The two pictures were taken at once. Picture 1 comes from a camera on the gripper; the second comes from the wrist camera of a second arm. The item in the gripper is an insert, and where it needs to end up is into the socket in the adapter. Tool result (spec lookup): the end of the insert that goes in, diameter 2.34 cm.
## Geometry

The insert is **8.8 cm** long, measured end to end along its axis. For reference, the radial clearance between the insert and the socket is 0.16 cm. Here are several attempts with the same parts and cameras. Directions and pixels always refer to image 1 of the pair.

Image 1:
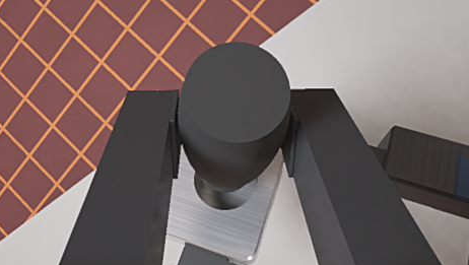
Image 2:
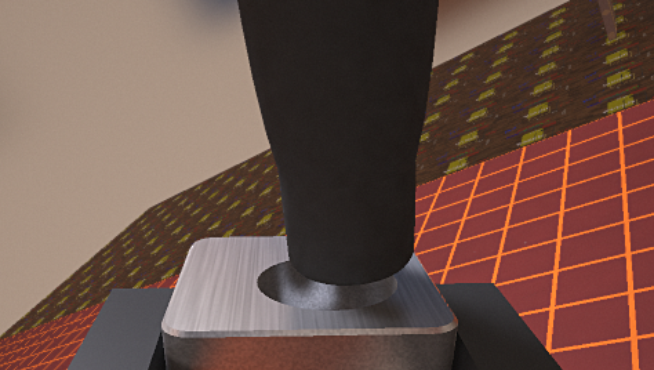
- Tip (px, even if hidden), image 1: (225, 164)
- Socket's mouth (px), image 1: (225, 178)

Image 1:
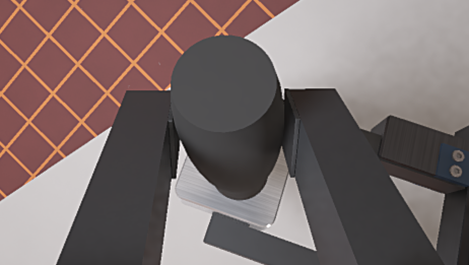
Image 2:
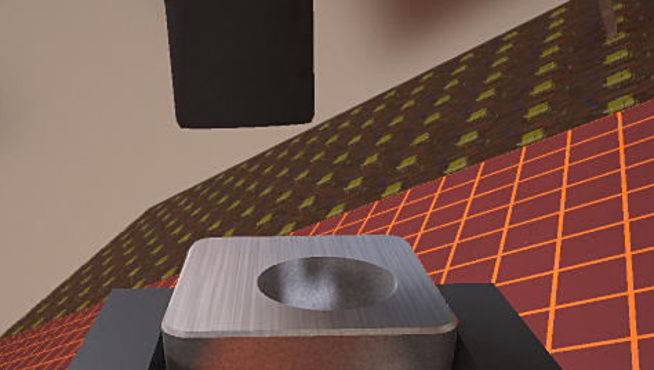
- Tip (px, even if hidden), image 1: (239, 172)
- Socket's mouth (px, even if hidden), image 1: (247, 157)

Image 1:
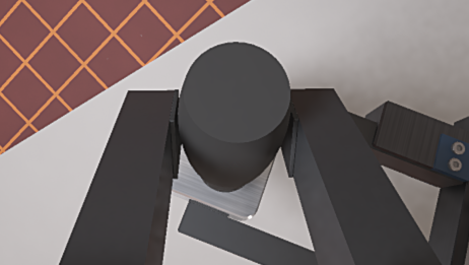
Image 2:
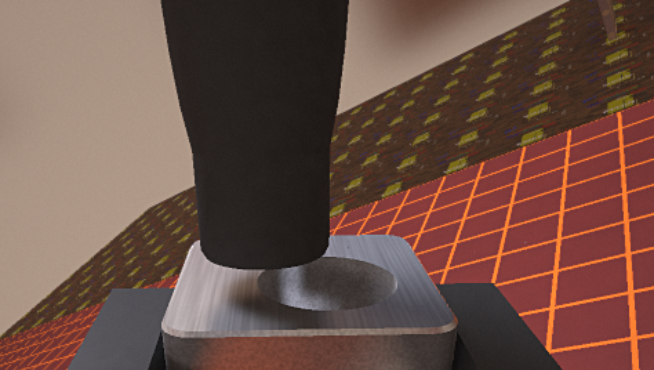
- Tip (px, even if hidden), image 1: (225, 164)
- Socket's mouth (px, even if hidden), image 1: (230, 141)

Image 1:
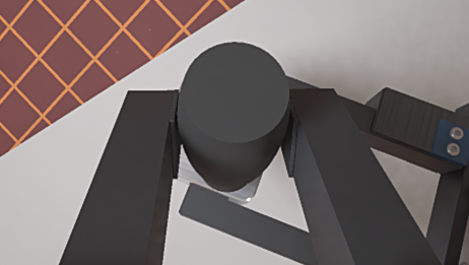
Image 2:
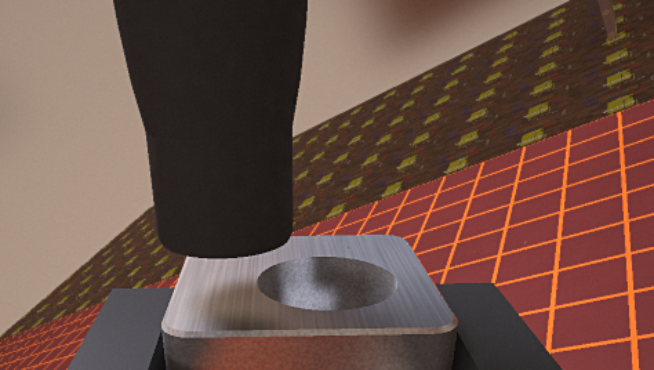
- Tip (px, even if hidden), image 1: (227, 164)
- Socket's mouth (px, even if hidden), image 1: (229, 126)

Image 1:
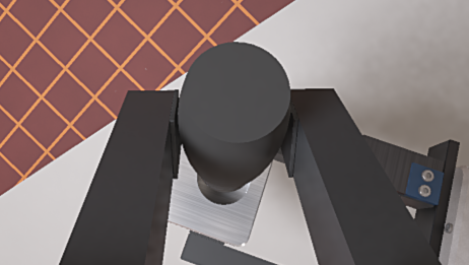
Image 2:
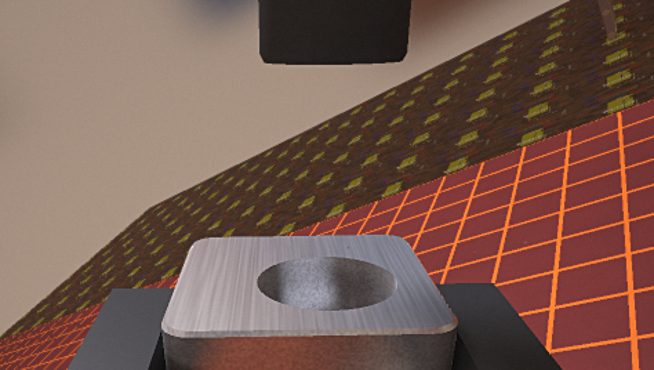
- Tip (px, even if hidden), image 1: (225, 164)
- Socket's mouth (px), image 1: (223, 177)

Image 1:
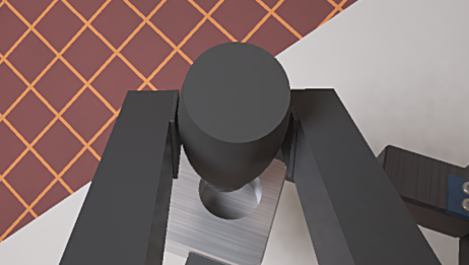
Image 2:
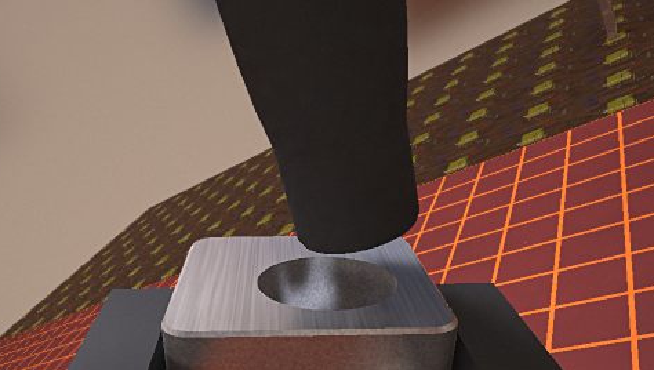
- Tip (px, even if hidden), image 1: (225, 164)
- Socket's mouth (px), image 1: (230, 188)
